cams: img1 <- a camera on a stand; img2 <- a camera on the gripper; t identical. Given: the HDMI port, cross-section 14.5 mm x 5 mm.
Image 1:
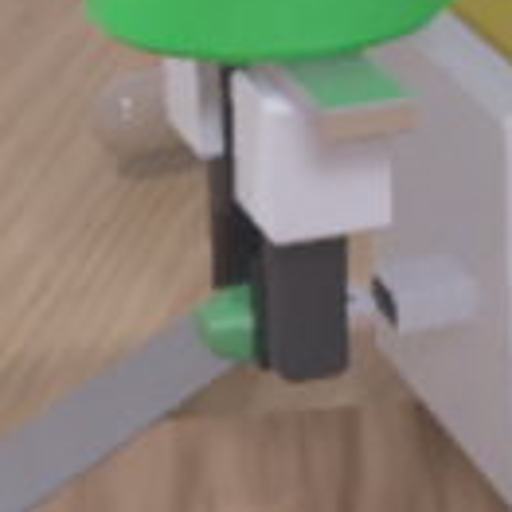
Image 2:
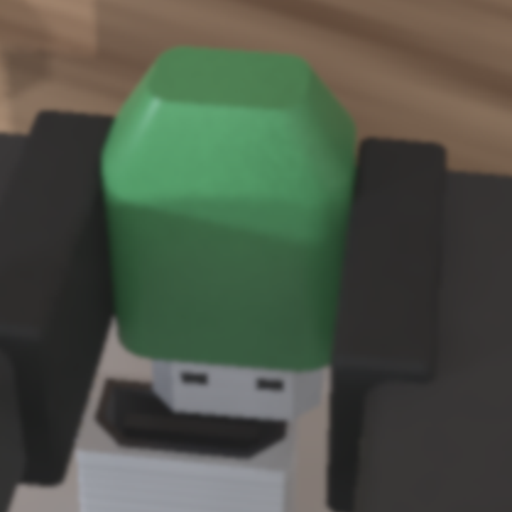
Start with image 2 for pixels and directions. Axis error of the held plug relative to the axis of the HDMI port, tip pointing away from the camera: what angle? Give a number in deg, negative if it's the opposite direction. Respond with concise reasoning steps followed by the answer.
If it were straight, the held plug would be seen about 39° from end-on
It's seen about 40° from end-on
Its tail end leans 40 - 39 = 1° away from the camera, so its tip points toward the camera
Final answer: -1
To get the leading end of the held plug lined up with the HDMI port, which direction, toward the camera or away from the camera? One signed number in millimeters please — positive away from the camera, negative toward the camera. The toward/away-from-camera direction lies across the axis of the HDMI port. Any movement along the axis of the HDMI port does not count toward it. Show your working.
Image 2: tip at [237, 394], HDMI port at [191, 419]
Image 1: tip at [366, 299], HDMI port at [384, 299]
Let g be the gap along the axis, d the offset away from image 2's camera, and s the offset to the right in image 2
s ≈ 3.8 mm
In image 2 it looks 1.7 mm out along the axis: 0.62 g + 0.78 d - 0.02 s = 1.7
In image 1 it looks 3.5 mm out along the axis: 0.96 g + 0.06 d + 0.25 s = 3.5
Solving: g = 2.6 mm, d = 0.2 mm
Final answer: -0.2
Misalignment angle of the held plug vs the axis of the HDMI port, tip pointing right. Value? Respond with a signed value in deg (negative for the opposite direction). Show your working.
Tip at [237, 394]
30 mm back along its center line: [231, 114]
If it were straight, that would be at [243, 115]
The difference has a component of 12.6 px left
At about 13.73 px/mm, that's 12.6 / 13.73 = 0.9 mm
Its tail end leans asin(0.9 / 30) = 2° that way, so its tip points right
Final answer: 2
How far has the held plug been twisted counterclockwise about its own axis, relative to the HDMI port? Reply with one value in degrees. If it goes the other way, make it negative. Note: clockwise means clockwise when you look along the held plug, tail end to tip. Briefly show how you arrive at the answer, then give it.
Across its tip, its midline runs from [154, 387] to [321, 401]
Matched to the HDMI port, that would run from [154, 388] to [321, 401]
So it's rolled about 0°
Final answer: 0
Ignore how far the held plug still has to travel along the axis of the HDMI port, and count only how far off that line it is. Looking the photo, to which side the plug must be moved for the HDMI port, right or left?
Left
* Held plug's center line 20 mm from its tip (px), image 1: [268, 319]
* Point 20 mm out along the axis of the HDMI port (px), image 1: [285, 318]
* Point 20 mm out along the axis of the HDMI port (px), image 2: [191, 244]
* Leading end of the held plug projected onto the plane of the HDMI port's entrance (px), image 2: [237, 415]
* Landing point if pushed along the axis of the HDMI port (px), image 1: [378, 297]
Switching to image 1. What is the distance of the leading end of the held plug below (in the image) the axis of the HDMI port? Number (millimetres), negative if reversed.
-0.7
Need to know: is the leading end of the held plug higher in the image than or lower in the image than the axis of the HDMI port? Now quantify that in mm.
Higher, 0.7 mm
